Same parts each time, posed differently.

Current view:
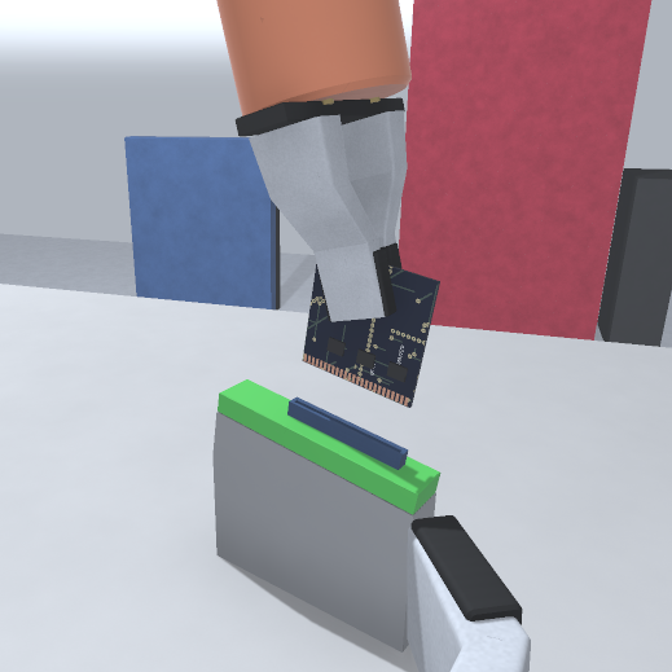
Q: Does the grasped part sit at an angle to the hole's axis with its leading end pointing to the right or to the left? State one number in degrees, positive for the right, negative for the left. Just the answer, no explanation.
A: 0

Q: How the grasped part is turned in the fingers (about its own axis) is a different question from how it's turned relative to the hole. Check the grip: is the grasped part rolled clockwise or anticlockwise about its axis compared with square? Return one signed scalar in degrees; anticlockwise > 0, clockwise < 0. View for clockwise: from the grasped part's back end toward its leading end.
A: -3

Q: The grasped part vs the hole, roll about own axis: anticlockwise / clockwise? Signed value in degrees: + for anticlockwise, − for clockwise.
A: 0
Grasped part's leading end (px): (354, 383)
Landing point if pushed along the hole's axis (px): (346, 424)

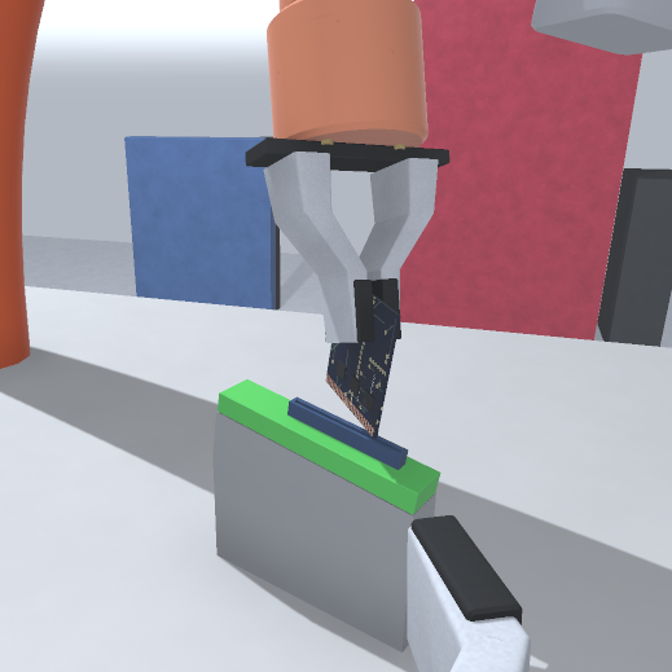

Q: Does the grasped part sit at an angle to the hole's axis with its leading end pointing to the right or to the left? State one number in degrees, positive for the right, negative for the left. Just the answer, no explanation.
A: 1

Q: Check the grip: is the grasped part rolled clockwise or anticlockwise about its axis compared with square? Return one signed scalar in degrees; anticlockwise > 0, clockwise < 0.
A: -8

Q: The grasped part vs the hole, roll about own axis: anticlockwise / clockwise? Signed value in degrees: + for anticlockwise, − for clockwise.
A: -35
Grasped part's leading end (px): (349, 407)
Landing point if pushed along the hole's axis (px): (347, 415)

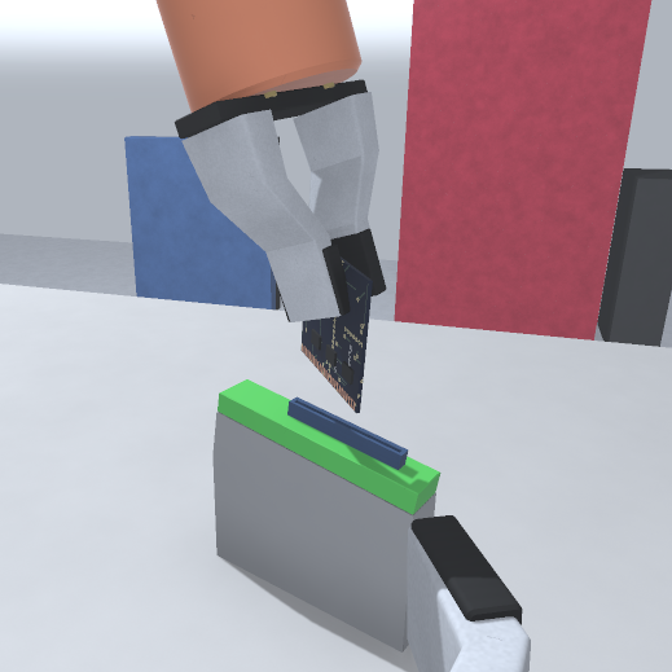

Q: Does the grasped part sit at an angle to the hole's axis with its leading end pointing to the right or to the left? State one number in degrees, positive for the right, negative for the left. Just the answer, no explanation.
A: 5

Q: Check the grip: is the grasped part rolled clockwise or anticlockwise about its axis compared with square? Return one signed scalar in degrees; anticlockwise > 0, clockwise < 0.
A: -31

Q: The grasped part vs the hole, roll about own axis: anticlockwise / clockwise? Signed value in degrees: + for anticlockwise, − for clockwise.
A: -31
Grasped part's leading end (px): (328, 379)
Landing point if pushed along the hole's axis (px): (319, 429)

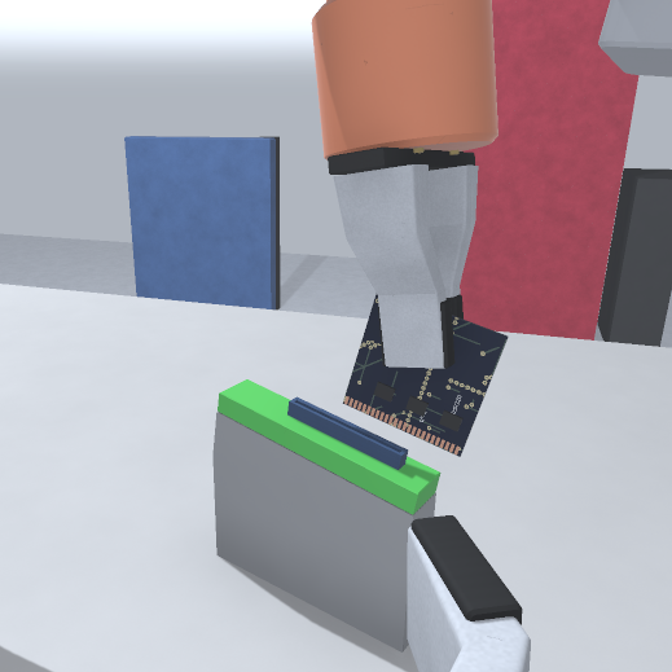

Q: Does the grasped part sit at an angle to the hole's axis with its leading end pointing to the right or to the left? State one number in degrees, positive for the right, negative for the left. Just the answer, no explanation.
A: -6

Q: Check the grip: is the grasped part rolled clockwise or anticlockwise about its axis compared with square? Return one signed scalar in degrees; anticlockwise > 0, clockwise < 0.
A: 6

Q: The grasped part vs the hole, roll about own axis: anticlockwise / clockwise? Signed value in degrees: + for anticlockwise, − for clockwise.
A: 8
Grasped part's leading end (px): (399, 428)
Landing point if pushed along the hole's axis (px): (397, 440)
